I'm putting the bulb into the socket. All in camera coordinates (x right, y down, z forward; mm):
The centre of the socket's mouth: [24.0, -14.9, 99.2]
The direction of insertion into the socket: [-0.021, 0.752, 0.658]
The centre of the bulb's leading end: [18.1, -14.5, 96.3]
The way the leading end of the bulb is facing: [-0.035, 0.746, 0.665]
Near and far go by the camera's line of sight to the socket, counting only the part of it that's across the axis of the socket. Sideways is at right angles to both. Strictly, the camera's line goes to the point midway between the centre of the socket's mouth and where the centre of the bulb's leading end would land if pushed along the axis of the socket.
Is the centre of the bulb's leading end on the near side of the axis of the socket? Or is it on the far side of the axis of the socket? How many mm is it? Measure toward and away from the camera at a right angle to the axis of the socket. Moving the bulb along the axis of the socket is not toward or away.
near side, 3.9 mm

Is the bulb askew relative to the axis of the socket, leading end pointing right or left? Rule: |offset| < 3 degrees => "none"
none

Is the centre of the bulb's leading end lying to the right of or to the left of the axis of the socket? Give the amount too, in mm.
left, 5.1 mm
